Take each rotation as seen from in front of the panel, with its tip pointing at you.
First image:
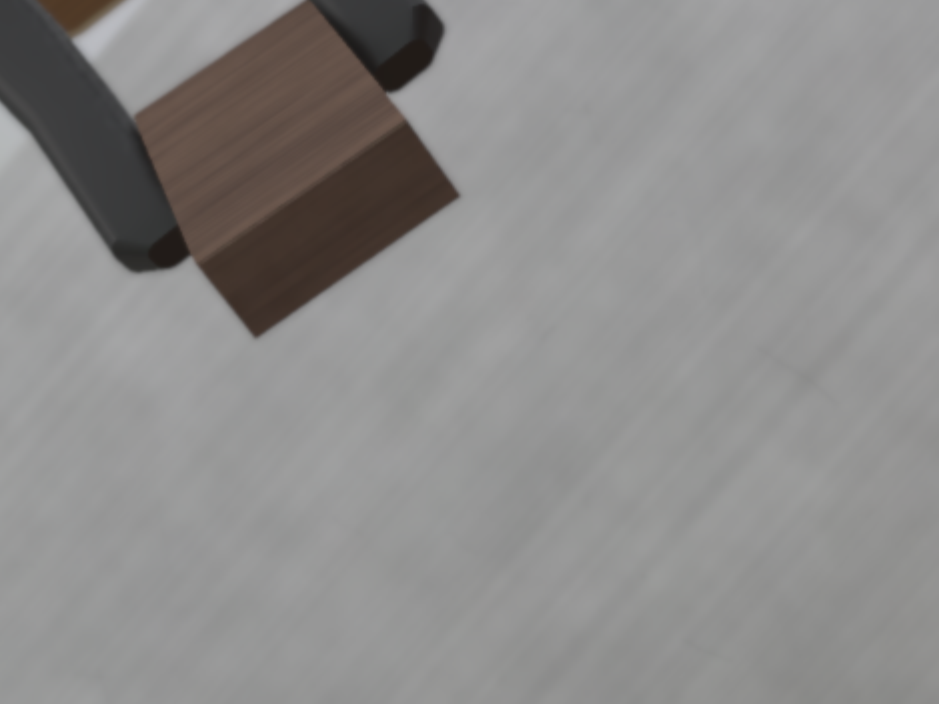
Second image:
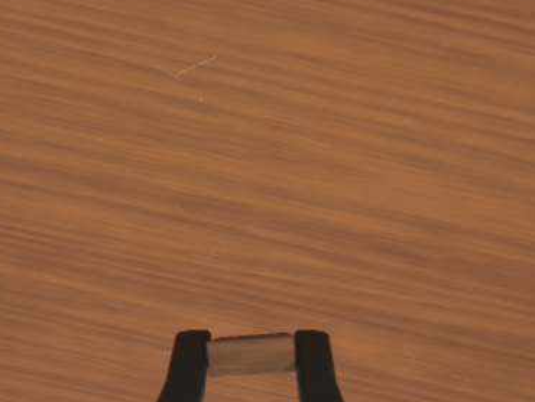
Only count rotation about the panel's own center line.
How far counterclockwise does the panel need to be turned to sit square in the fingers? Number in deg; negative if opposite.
4
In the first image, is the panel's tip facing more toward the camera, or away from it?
toward
